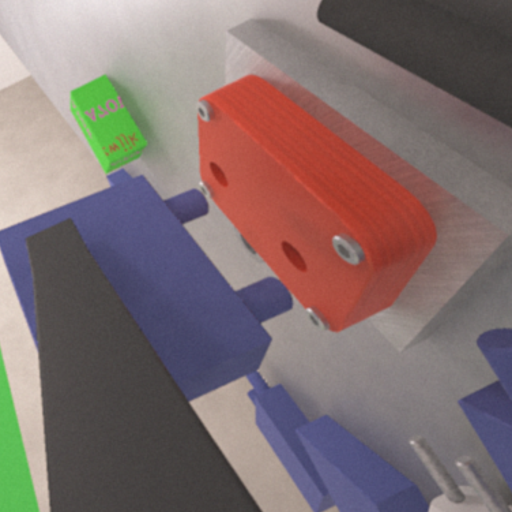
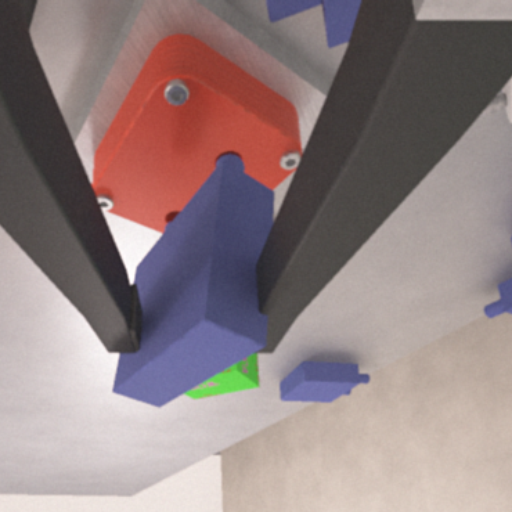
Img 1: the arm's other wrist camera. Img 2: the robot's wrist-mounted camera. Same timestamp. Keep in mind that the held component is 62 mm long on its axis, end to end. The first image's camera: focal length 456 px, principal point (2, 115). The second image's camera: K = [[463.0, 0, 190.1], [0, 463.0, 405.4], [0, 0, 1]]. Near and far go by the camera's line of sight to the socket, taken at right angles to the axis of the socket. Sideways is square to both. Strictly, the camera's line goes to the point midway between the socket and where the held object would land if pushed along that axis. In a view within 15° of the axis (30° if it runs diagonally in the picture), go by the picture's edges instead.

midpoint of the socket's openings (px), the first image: (253, 212)
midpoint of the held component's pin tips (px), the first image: (237, 242)
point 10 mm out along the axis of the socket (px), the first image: (223, 226)
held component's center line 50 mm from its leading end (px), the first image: (72, 311)
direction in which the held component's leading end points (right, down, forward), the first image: [0.93, -0.33, 0.12]
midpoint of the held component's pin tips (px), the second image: (201, 200)
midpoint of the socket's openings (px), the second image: (200, 193)
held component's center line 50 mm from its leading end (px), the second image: (183, 334)
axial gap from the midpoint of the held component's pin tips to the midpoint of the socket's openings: 0.011 m
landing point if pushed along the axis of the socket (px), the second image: (200, 171)
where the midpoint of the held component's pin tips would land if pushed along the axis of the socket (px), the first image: (274, 223)
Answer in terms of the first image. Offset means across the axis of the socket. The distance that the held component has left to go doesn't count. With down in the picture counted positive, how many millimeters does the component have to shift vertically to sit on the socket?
-5 mm
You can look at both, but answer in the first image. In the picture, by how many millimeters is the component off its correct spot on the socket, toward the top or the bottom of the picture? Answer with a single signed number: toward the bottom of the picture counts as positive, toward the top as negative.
+5 mm
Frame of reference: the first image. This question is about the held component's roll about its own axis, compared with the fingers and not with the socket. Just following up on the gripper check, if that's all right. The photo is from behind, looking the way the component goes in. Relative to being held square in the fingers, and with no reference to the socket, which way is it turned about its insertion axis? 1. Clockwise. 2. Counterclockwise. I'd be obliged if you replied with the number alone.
1
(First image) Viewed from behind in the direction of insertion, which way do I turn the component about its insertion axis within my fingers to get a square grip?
Anticlockwise
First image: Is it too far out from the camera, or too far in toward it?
Too far in toward the camera, 8 mm.
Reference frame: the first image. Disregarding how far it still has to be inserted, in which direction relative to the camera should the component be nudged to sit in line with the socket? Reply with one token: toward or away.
away
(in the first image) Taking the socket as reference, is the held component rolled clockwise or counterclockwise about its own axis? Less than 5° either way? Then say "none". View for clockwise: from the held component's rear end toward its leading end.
none
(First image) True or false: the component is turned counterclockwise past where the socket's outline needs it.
True
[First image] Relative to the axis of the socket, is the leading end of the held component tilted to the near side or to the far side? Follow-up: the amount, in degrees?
far side, 9°
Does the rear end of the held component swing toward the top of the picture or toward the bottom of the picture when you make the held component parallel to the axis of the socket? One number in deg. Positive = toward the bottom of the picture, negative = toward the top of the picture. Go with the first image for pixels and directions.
3
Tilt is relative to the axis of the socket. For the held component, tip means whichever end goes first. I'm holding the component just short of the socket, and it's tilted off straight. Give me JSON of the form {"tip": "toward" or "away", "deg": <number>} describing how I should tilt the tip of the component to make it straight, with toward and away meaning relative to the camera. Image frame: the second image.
{"tip": "toward", "deg": 6}
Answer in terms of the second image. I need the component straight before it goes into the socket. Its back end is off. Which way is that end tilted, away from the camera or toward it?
Toward the camera.
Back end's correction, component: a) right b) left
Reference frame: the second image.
a
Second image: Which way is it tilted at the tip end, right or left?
right
